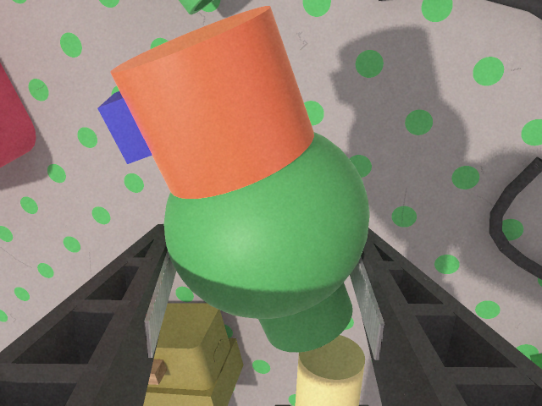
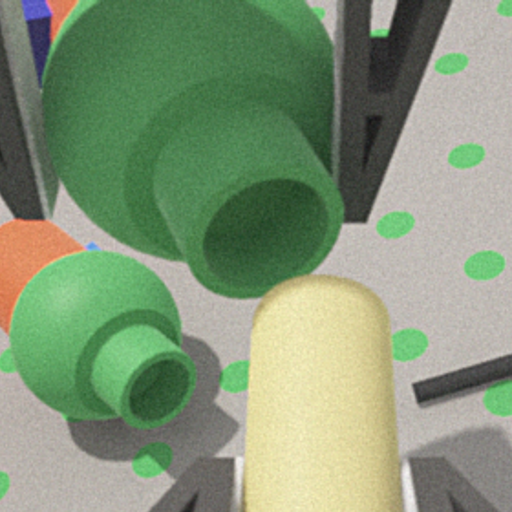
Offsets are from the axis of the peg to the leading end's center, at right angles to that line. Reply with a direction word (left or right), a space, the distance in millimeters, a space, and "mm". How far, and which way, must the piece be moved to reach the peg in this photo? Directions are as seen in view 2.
right 7 mm

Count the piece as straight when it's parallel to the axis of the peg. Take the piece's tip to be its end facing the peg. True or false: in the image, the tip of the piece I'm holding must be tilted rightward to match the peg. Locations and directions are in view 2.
False

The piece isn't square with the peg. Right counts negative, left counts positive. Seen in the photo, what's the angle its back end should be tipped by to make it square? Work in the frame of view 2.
-22°

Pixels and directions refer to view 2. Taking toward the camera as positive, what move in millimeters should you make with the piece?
-3 mm
